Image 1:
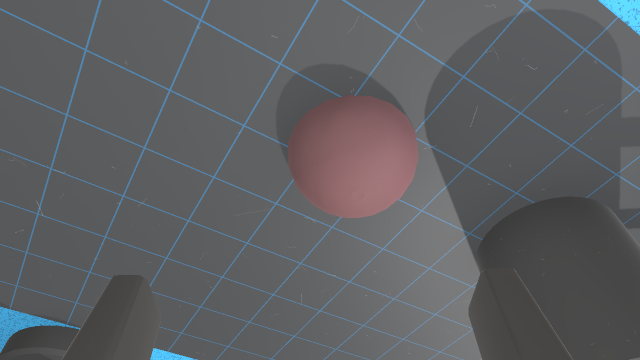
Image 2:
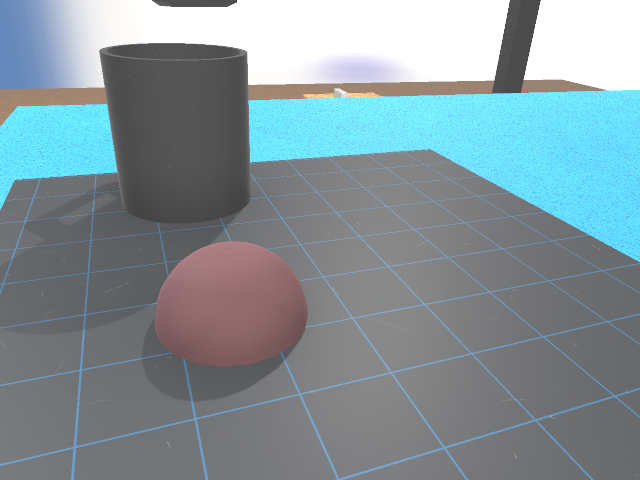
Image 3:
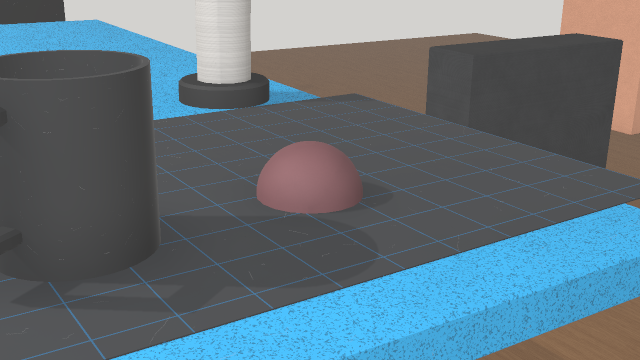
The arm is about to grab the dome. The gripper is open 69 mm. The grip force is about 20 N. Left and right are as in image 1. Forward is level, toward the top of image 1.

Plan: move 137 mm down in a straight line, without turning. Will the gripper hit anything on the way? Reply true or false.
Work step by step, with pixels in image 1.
Path of the gripper's tip: (315, 293) to (311, 44)
Height above the table: 132 mm to -5 mm
After 133 mm, a finger hits the table at (399, 33).
Answer: true
